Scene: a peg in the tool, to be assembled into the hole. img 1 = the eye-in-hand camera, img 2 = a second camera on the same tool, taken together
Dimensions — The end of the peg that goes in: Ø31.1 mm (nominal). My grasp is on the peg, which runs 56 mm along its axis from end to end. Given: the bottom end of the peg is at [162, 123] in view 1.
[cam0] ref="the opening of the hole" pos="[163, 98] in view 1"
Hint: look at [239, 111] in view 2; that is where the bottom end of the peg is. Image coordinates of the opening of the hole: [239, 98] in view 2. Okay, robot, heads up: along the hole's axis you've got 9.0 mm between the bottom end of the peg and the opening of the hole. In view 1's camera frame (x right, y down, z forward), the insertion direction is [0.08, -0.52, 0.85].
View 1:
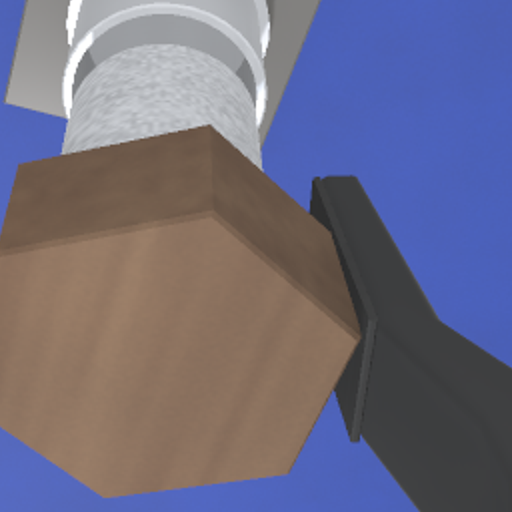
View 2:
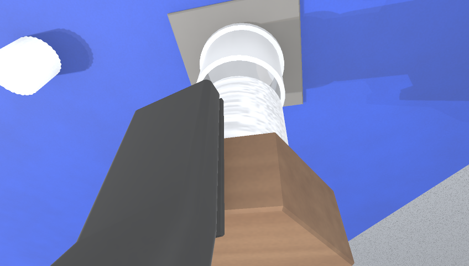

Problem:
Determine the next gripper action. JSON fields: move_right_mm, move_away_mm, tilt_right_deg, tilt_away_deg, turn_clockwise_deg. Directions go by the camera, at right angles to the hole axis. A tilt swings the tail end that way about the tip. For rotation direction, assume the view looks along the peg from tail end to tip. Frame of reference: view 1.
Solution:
{"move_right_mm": -0.1, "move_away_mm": 0.4, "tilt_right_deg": -1, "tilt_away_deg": 0, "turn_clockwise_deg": 0}
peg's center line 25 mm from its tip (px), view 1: [158, 214]
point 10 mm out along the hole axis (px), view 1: [161, 128]
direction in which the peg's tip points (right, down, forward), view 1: [0.07, -0.52, 0.85]
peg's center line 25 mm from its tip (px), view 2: [237, 161]
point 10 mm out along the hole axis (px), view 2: [238, 113]
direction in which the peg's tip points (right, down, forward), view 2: [0.05, -0.66, 0.75]
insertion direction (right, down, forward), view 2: [0.05, -0.65, 0.76]
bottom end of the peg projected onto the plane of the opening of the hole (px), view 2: [240, 98]
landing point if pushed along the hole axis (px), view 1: [164, 96]
